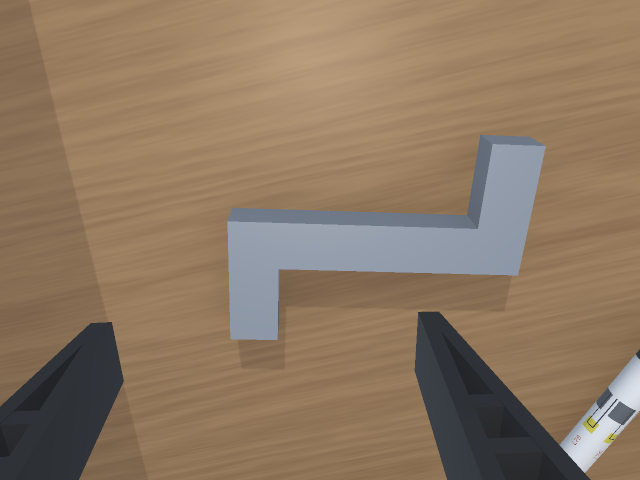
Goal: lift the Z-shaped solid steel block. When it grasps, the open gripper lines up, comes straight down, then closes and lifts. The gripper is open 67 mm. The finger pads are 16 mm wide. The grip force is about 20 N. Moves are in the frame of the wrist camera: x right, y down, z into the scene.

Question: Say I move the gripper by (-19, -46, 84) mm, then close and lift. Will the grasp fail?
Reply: Yes
